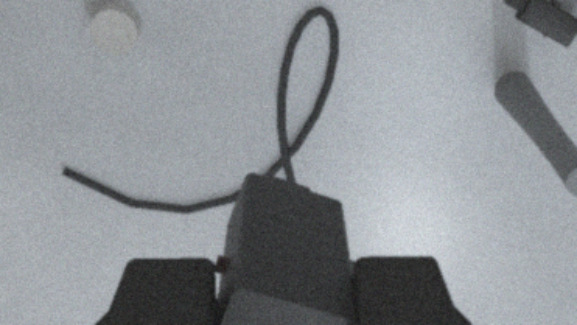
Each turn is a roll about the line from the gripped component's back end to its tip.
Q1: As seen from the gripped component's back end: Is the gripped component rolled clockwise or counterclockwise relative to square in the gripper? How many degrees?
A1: clockwise, 20°
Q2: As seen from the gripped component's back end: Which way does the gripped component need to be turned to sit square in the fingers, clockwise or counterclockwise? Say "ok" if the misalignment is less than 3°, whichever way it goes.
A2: counterclockwise
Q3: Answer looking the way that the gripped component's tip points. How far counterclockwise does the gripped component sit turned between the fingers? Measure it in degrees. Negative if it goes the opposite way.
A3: -20
